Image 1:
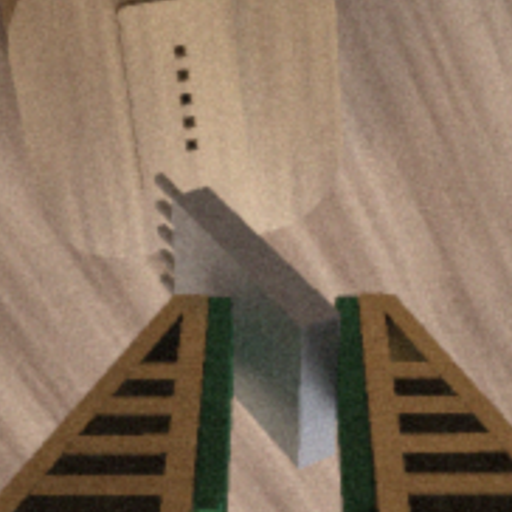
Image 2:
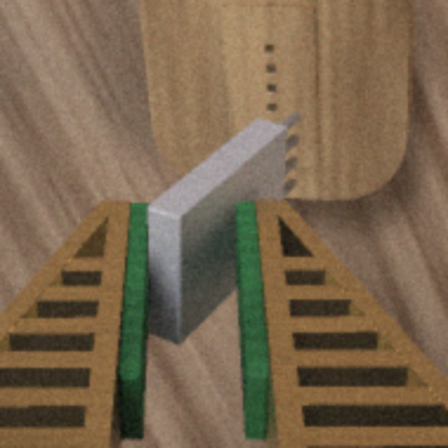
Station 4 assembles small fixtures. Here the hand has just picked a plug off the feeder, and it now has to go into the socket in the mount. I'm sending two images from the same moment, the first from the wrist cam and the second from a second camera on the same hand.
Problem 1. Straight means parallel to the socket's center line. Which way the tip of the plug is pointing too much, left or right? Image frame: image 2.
It points too much to the right.
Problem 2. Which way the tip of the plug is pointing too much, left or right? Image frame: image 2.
It points too much to the right.
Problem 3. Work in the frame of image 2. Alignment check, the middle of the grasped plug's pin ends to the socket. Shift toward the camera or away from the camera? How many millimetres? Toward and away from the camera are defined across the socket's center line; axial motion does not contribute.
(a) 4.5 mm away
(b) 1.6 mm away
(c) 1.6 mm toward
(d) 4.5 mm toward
a
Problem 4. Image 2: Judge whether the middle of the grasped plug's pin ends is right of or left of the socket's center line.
Right
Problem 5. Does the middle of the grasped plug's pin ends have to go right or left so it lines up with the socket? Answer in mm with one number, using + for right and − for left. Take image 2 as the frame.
-6.6
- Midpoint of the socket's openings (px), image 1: (186, 99)
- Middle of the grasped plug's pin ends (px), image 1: (161, 228)
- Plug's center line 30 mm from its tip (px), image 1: (298, 372)
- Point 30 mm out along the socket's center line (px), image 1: (230, 217)
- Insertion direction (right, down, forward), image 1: [-0.22, -0.52, 0.82]
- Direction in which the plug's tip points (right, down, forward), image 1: [-0.53, -0.48, 0.70]
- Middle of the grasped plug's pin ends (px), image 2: (294, 160)
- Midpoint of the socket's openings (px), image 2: (271, 89)
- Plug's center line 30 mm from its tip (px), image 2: (181, 262)
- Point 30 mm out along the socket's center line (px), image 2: (236, 185)
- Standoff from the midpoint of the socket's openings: 26.0 mm
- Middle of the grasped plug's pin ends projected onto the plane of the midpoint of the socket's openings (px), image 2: (318, 78)
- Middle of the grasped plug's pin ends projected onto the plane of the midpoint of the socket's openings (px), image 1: (131, 124)
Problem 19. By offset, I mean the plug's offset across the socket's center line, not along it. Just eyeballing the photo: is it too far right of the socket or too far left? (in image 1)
It's too far left.
